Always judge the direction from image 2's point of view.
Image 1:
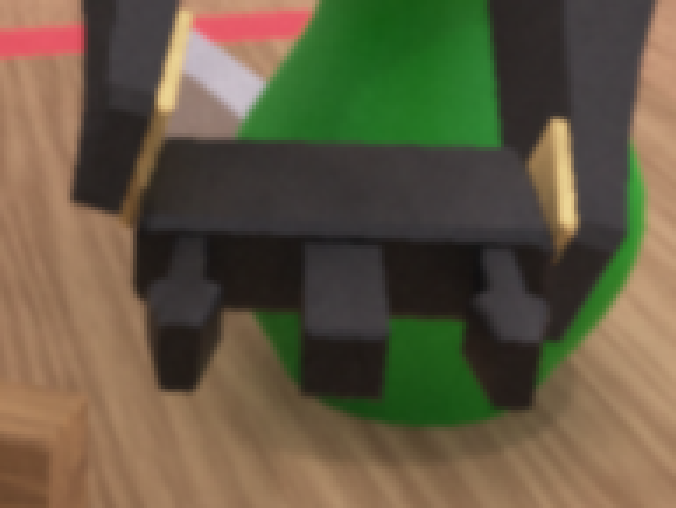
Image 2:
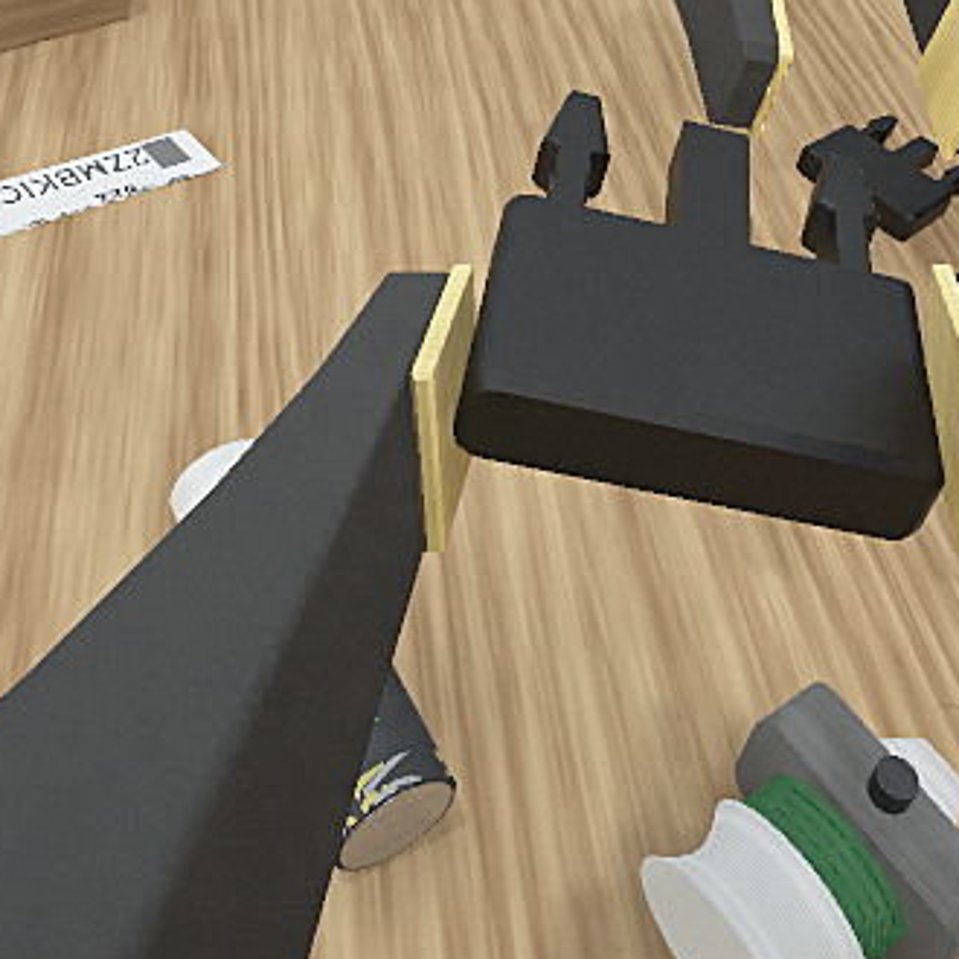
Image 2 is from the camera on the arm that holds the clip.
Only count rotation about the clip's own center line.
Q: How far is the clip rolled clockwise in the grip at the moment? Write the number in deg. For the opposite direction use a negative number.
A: 16
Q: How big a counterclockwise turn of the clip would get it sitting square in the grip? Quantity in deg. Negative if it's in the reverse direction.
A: 16
